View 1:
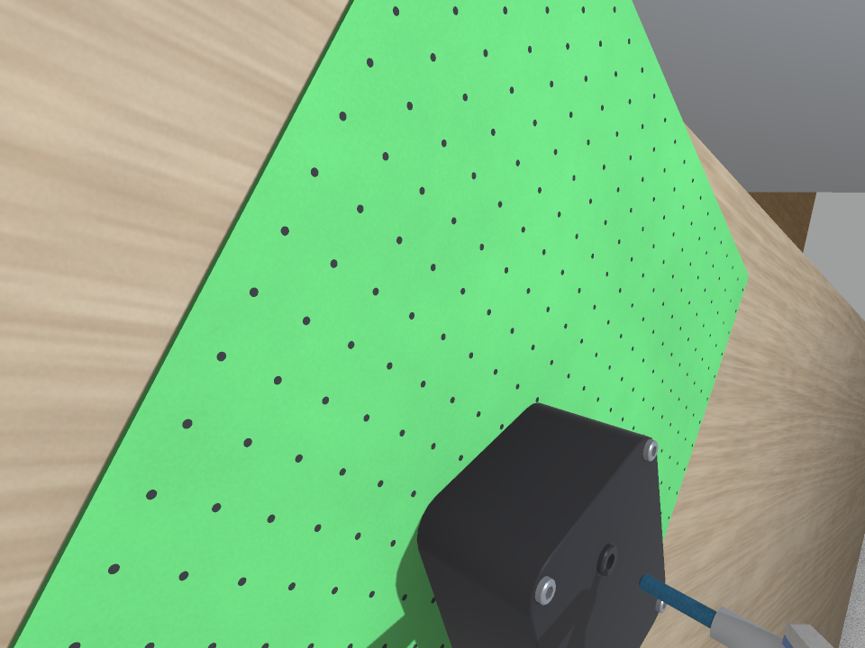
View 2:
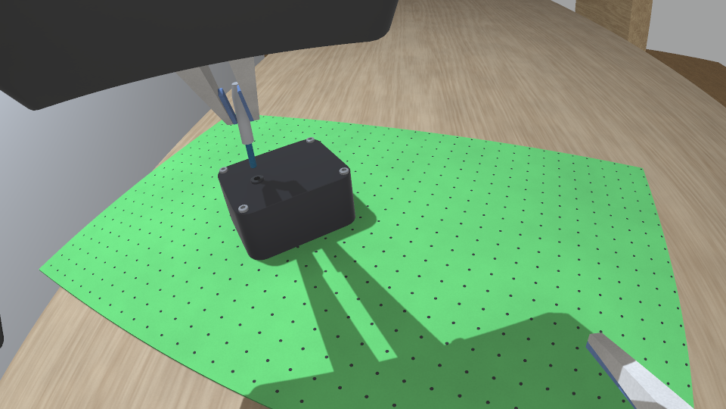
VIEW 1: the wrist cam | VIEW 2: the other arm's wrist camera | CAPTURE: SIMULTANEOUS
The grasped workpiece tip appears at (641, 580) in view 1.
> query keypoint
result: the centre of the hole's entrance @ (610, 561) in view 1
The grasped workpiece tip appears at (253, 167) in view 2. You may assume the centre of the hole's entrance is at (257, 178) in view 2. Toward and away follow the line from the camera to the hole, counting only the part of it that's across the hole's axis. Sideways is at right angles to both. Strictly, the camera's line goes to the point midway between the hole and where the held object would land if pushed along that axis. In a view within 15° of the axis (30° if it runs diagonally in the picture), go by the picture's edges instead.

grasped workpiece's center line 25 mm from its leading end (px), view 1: (750, 640)
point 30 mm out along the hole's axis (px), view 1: (734, 622)
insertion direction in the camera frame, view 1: [-0.71, -0.16, 0.69]
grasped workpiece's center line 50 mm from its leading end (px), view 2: (237, 91)
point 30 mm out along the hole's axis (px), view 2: (246, 135)
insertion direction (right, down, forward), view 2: [0.08, 0.80, 0.59]
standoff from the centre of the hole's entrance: 9.0 mm
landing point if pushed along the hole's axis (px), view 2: (256, 179)
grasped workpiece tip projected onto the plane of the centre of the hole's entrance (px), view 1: (608, 563)
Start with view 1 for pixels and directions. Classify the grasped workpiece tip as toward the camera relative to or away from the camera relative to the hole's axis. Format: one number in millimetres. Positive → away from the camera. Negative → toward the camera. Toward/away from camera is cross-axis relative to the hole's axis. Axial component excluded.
-0.9
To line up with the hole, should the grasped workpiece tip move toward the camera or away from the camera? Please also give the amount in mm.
away, 0.9 mm
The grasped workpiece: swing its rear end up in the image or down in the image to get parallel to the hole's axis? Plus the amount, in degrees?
up, 3 deg
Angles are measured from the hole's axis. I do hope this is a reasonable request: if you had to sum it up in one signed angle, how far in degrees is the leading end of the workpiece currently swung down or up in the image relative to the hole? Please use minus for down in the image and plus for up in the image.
+3°
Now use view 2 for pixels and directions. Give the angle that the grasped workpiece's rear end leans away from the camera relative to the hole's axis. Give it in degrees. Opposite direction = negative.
-3
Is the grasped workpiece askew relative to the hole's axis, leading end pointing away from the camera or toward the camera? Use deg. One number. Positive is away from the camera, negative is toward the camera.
3
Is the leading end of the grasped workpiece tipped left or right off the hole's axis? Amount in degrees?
left, 1 deg
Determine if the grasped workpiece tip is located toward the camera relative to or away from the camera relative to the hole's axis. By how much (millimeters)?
toward, 1.1 mm
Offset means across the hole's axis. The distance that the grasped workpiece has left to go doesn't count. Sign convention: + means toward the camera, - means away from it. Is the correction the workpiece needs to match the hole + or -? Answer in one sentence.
The correction is -.
